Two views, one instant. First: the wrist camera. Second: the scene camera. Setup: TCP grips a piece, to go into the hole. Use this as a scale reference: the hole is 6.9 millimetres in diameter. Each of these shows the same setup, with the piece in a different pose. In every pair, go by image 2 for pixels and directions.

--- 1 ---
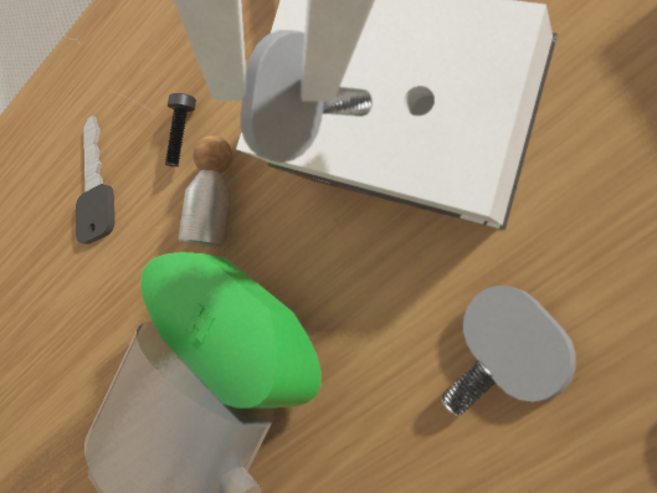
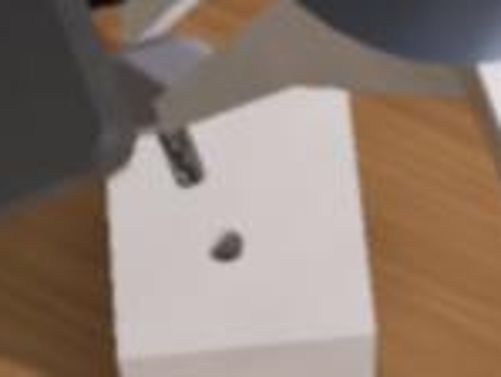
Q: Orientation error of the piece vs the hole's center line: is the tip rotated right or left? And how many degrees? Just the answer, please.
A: 13 degrees right

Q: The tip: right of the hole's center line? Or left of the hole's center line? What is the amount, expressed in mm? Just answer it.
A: 5 mm left

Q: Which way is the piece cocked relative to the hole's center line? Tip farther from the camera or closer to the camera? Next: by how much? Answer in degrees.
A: 25 degrees closer

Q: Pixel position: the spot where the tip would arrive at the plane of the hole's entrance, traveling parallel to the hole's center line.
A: (195, 209)

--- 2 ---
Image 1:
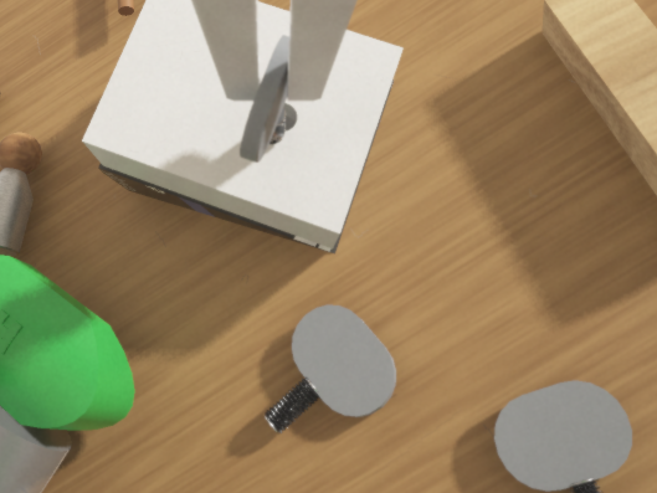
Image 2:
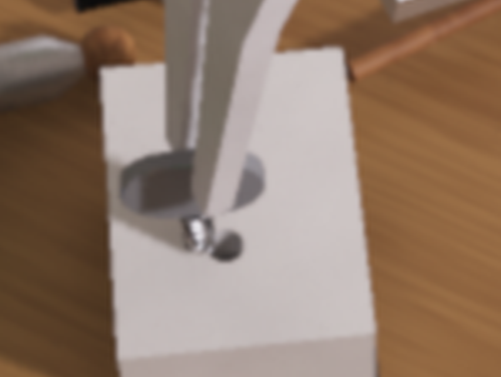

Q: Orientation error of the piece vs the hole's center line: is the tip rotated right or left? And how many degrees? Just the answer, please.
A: 0 degrees

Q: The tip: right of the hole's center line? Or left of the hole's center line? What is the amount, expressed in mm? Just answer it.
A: 5 mm left

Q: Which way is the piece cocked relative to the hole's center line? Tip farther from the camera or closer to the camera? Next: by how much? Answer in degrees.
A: 0 degrees

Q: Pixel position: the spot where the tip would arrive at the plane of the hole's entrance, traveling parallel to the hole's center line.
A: (199, 244)
